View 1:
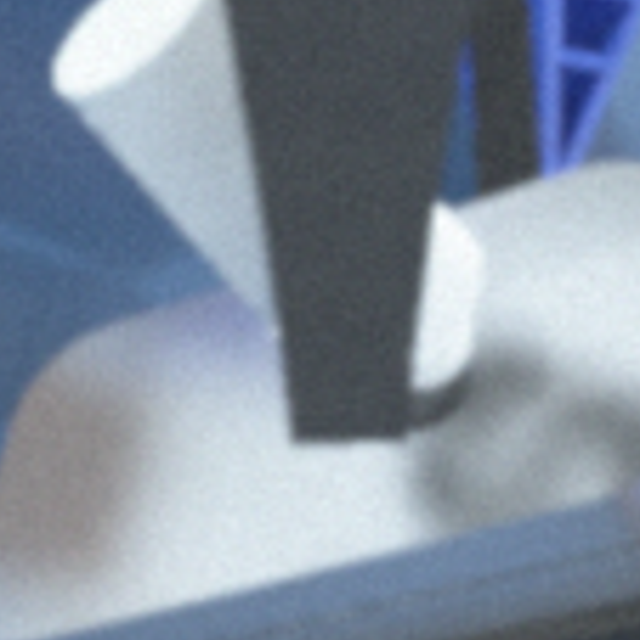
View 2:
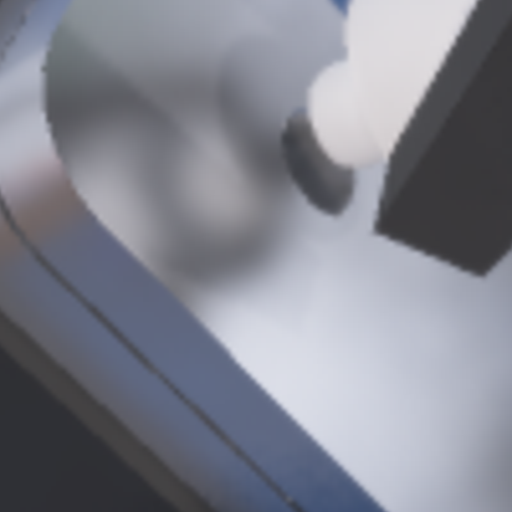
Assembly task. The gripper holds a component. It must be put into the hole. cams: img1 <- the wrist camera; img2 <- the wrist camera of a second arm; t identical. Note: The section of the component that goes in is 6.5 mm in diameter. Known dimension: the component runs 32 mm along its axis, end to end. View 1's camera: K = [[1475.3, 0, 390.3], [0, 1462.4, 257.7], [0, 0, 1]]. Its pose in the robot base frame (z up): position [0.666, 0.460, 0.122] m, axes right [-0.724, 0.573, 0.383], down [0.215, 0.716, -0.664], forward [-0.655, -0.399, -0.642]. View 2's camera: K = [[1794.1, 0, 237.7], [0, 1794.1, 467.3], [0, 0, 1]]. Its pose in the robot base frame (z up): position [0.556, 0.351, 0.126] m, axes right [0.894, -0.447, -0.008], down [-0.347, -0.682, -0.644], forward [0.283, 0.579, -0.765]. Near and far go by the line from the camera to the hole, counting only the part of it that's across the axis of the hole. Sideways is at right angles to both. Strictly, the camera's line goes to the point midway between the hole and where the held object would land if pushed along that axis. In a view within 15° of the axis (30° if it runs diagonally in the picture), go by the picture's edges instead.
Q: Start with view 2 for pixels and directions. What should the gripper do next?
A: Swing the component's tail end 4.5 degrees up in the image and 4.8 degrees closer to the camera, pivoting on its tip. Shift the component 2 mm down in the image and 1 mm farther from the camera. Then push it straight in.
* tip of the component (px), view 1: (434, 354)
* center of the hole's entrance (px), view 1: (424, 391)
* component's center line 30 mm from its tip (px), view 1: (152, 47)
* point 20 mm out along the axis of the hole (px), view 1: (283, 189)
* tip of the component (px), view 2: (334, 123)
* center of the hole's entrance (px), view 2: (320, 162)
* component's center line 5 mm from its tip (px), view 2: (403, 95)
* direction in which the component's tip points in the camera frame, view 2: [-0.80, 0.23, 0.55]
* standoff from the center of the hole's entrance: 3 mm
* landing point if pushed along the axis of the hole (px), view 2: (299, 141)
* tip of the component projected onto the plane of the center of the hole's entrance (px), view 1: (453, 381)
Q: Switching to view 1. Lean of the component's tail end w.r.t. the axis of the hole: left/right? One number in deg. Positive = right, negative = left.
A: -6.5
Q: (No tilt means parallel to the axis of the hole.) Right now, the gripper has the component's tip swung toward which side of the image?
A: Right
